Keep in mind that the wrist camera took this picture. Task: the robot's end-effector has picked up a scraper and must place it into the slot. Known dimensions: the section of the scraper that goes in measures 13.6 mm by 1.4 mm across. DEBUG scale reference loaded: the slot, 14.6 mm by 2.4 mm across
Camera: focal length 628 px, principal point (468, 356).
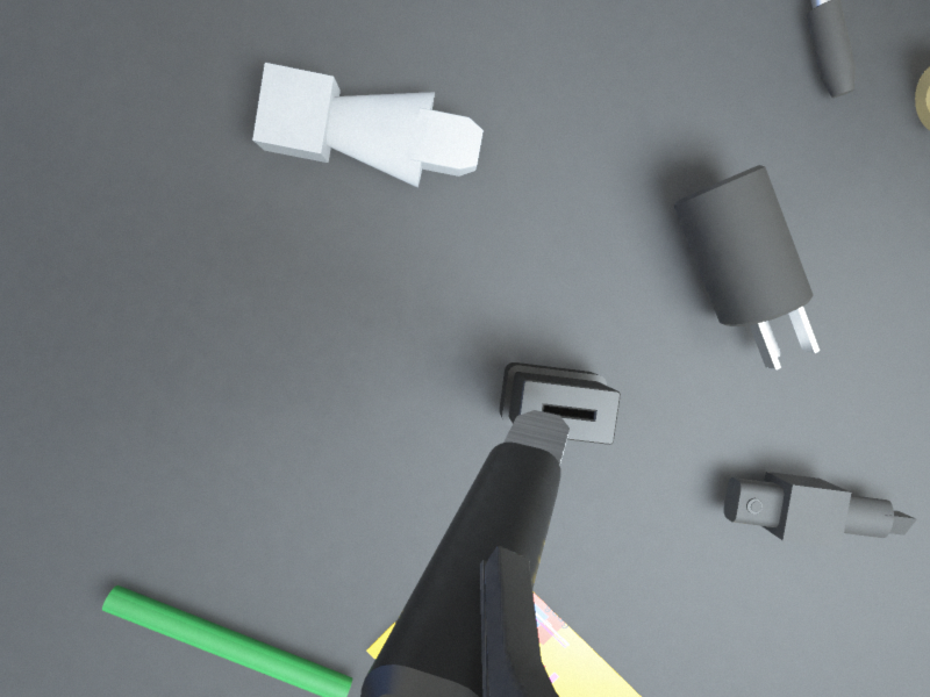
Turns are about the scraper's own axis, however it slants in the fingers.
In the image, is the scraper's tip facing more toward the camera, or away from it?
Away
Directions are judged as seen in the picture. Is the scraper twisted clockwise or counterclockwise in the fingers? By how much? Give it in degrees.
20° counterclockwise
